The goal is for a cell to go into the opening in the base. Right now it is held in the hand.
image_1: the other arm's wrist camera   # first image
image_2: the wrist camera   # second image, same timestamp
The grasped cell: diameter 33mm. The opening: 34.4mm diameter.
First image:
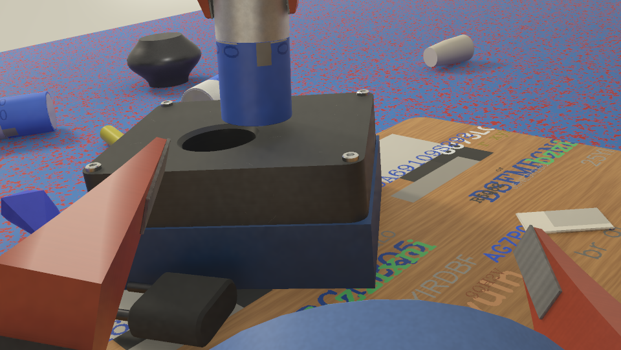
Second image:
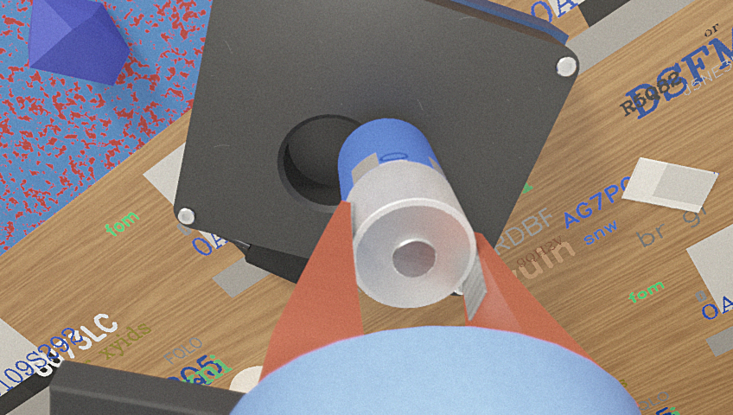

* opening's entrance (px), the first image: (218, 136)
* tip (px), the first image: (256, 116)
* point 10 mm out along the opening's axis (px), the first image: (215, 116)
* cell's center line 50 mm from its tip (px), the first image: (251, 6)
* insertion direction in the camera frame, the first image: [0.09, 0.92, 0.38]
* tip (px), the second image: (385, 163)
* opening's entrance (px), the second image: (331, 165)
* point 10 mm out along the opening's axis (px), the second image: (329, 177)
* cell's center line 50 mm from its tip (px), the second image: (407, 235)
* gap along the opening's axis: 6.1 mm
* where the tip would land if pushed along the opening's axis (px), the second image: (384, 156)
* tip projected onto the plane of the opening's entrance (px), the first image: (258, 128)
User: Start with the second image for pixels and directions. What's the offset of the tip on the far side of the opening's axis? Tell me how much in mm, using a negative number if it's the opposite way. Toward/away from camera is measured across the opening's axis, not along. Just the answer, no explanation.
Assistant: -3.4
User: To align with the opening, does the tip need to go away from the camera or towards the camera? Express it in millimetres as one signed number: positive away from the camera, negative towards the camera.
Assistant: 3.4
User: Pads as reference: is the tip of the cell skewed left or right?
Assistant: left
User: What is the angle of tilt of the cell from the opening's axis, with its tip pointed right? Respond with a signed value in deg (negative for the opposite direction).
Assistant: -4
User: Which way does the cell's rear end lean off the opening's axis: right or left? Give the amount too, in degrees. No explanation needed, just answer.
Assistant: right, 4°
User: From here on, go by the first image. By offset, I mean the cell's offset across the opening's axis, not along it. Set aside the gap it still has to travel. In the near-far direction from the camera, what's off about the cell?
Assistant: It's too far from the camera.
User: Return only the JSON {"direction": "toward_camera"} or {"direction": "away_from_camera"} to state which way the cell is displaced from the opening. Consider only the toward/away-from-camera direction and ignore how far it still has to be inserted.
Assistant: {"direction": "away_from_camera"}
